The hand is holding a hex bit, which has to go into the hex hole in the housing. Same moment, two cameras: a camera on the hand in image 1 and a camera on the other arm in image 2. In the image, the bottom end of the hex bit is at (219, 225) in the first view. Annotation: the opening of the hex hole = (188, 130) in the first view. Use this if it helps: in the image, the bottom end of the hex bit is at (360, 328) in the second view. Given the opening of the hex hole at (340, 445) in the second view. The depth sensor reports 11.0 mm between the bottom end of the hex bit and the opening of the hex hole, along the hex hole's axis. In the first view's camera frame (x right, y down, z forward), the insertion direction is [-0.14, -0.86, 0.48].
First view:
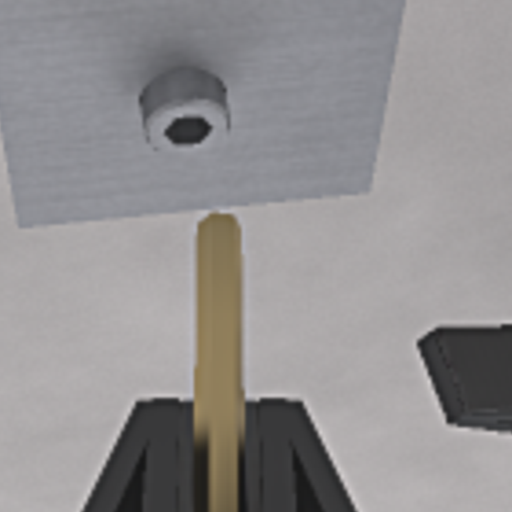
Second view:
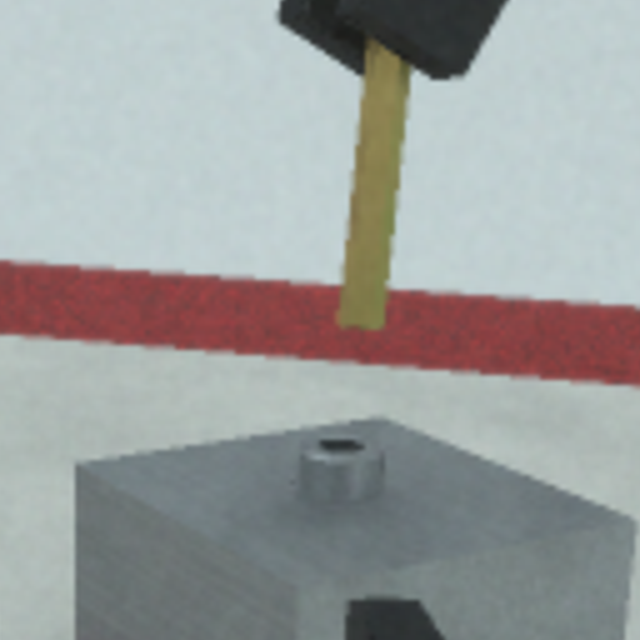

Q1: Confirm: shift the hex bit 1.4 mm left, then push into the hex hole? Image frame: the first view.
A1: No. Tilt the hex bit's tail end 7 degrees right and 10 degrees to the far side, pivoting on its leading end. Twist it 11 degrees counterclockwise, as seen from its tail end. Then make that move, and slide it straight in.
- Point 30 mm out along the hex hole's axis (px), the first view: (234, 420)
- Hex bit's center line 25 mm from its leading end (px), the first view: (219, 458)
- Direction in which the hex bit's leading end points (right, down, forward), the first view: [0.00, -0.78, 0.63]
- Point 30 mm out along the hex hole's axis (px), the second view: (359, 105)
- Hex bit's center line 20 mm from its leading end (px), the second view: (385, 96)
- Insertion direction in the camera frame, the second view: [-0.02, 0.94, 0.35]
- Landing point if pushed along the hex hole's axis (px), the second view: (353, 448)
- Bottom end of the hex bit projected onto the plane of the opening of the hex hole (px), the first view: (203, 126)
